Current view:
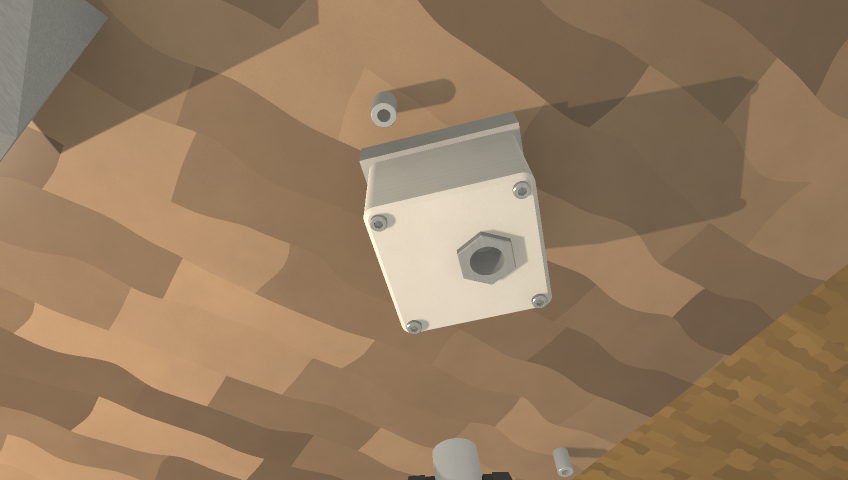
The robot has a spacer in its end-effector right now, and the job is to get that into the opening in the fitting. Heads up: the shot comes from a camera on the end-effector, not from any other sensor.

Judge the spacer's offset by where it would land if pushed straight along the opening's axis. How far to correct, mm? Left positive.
-18.2 mm
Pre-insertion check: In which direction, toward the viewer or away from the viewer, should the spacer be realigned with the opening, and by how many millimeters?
Away from the viewer, 12.0 mm
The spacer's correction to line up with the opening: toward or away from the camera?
Away
